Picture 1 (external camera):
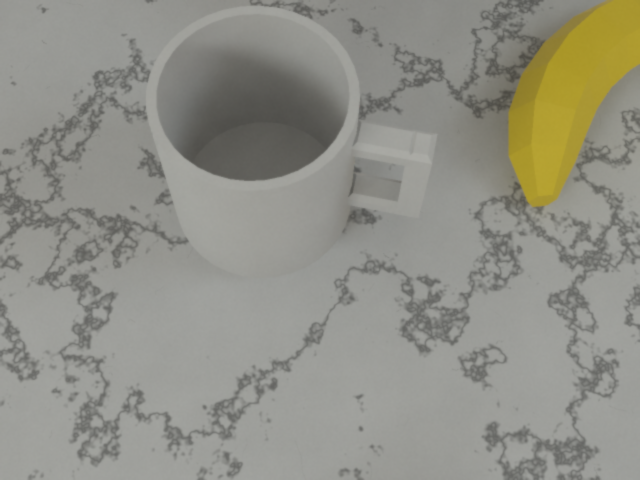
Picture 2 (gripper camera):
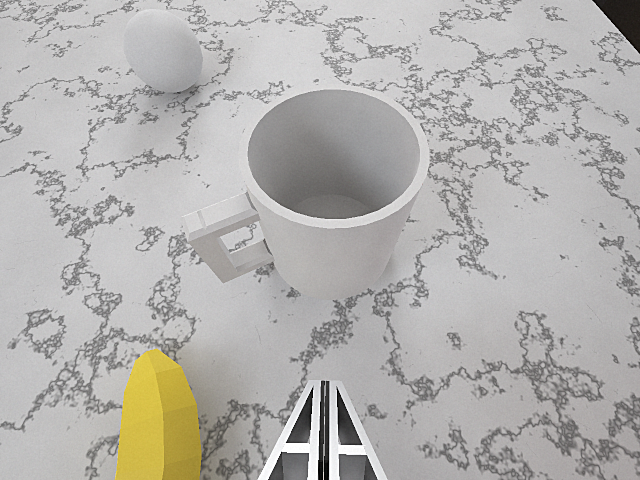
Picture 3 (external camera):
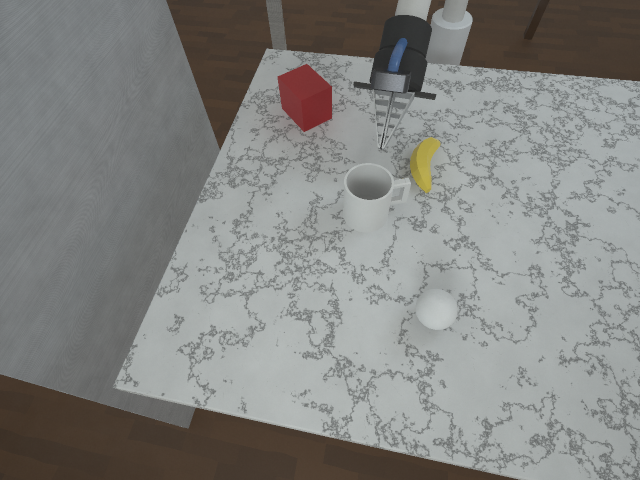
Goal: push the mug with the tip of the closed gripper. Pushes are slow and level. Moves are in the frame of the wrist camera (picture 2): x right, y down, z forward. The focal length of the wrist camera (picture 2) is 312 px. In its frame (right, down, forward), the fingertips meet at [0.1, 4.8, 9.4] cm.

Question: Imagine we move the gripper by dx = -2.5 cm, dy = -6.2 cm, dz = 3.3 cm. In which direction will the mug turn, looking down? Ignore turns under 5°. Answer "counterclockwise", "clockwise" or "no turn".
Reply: clockwise
